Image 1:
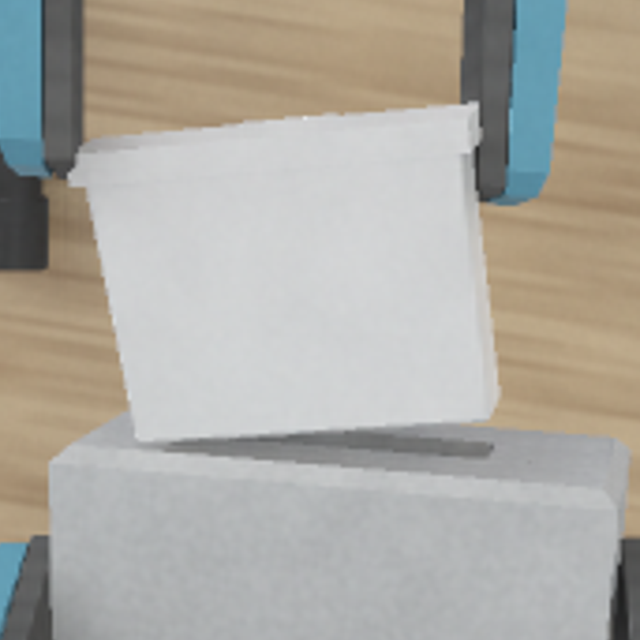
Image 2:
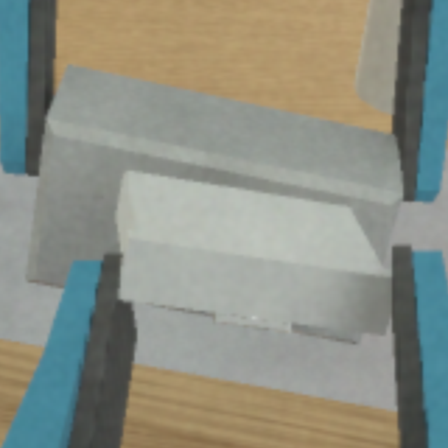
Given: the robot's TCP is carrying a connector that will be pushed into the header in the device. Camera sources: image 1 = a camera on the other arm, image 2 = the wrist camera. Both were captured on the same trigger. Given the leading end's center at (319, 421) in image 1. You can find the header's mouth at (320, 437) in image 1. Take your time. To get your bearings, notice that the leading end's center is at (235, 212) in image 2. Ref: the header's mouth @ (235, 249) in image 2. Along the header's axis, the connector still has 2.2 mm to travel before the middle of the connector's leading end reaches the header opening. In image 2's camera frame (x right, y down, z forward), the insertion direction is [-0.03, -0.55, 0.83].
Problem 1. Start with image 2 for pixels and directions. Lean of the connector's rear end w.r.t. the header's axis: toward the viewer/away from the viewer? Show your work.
Leading end at (235, 212)
10 mm back along its center line: (248, 250)
If it were straight, that would be at (230, 260)
The difference has a component of 10.6 px toward the viewer
At about 8.98 px/mm, that's 10.6 / 8.98 = 1.2 mm
Its rear end leans asin(1.2 / 10) = 7° that way, so its leading end points away from the viewer
=> Toward
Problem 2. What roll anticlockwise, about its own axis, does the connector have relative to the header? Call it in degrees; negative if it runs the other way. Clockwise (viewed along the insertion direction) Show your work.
Across its leading end, its midline runs from (119, 194) to (345, 230)
Matched to the header, that would run from (119, 196) to (345, 228)
So it's rolled about 1° clockwise
=> -1
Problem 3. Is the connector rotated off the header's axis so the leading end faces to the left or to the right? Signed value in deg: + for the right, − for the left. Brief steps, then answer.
Leading end at (235, 212)
10 mm back along its center line: (248, 250)
If it were straight, that would be at (230, 260)
The difference has a component of 17.1 px to the right
At about 10.31 px/mm, that's 17.1 / 10.31 = 1.7 mm
Its rear end leans asin(1.7 / 10) = 10° that way, so its leading end points to the left
=> -10
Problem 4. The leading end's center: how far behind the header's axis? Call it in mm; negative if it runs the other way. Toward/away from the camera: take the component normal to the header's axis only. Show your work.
Image 2: leading end at (235, 212), header at (235, 249)
Image 1: leading end at (319, 421), header at (320, 437)
Let g be the gap along the axis, d the offset away from image 2's camera, and s the offset to the right in image 2
s ≈ -0.4 mm
In image 2 it looks -3.7 mm out along the axis: 0.48 g + 0.88 d = -3.7
In image 1 it looks 1.0 mm out along the axis: 0.98 g + 0.2 d + 0.02 s = 1.0
Solving: g = 2.1 mm, d = -5.4 mm
=> -5.4
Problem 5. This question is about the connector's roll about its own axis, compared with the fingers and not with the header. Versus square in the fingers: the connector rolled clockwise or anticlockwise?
Clockwise
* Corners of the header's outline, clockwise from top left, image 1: (139, 430), (162, 415), (496, 443), (486, 459)
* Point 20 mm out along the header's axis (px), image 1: (328, 140)
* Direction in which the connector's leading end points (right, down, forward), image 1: [0.11, 0.90, 0.43]
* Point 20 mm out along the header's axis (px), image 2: (225, 350)
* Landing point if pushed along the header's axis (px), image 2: (236, 203)
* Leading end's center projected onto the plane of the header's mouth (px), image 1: (318, 453)
